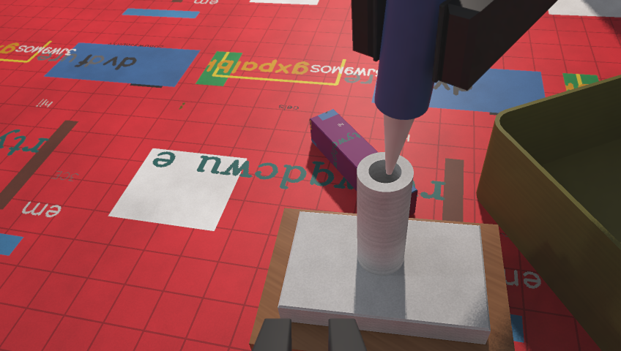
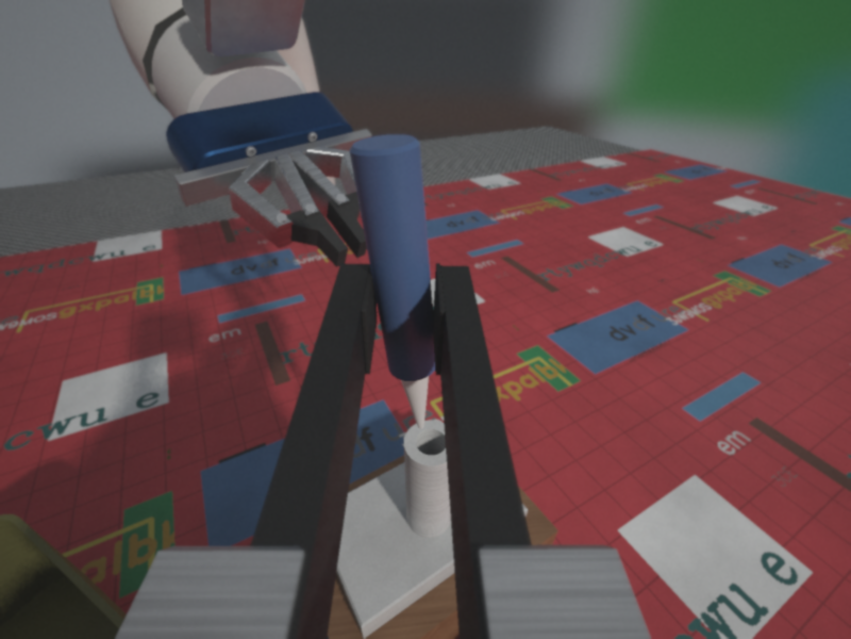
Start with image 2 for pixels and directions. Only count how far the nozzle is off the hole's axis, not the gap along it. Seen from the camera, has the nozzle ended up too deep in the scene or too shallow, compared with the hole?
Too deep
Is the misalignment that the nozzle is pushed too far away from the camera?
Yes
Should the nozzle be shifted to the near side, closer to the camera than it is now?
Yes
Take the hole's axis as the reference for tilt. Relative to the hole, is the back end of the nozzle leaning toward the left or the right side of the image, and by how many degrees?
Toward the left side, 5 degrees
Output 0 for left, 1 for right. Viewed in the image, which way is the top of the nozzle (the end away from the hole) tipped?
0
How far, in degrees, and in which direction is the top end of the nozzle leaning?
5° to the left
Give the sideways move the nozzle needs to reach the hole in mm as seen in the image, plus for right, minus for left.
+4.2 mm
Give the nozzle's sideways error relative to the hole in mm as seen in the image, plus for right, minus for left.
-4.2 mm
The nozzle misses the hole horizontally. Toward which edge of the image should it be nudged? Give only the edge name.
right
